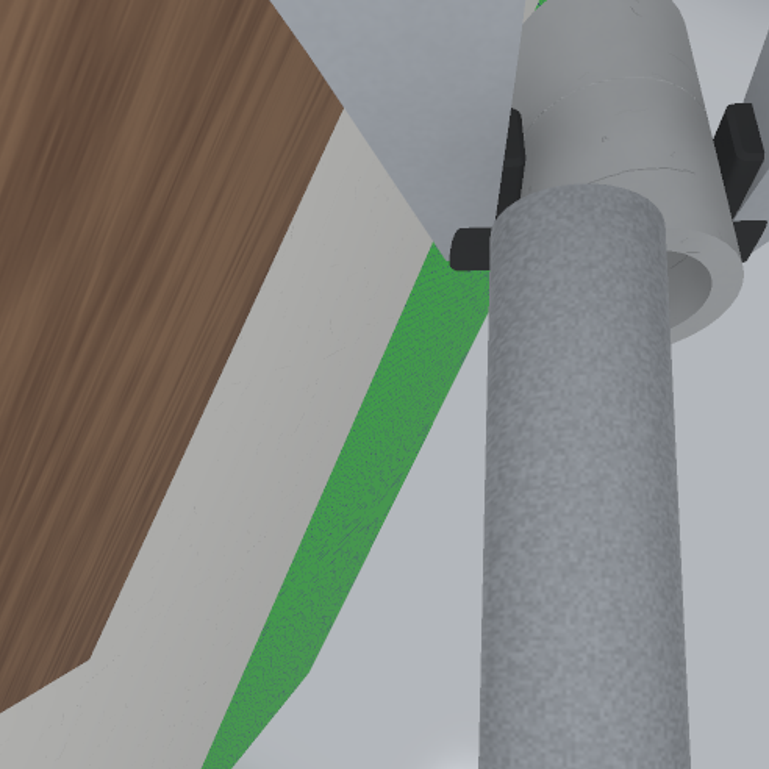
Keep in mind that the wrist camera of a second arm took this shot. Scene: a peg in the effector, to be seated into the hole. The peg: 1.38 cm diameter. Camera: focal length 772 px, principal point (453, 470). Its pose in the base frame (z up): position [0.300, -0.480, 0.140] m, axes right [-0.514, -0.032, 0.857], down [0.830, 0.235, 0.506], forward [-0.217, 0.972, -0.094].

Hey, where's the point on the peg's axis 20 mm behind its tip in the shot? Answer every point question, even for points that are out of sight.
(579, 478)

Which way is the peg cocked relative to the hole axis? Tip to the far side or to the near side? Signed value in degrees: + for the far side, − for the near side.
-6

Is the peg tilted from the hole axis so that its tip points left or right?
right

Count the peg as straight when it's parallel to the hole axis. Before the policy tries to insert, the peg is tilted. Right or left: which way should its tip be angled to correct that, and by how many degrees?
Left, 6 degrees

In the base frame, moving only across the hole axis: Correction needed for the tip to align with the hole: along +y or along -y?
+y

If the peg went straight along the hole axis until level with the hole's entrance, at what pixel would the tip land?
(574, 222)

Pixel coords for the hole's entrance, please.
(633, 299)

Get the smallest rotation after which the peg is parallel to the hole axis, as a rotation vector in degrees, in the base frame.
[4, -4, -7]

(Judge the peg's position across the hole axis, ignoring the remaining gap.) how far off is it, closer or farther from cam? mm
closer, 12.4 mm

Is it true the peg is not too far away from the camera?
Yes

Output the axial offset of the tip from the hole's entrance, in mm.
1.5

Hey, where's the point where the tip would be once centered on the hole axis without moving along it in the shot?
(635, 312)

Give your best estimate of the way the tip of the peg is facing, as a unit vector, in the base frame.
[-0.87, 0.04, -0.48]

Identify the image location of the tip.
(576, 237)

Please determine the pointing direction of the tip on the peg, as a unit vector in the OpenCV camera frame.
[0.03, -0.96, 0.27]

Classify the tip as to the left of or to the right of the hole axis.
left

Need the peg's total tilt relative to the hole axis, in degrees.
9
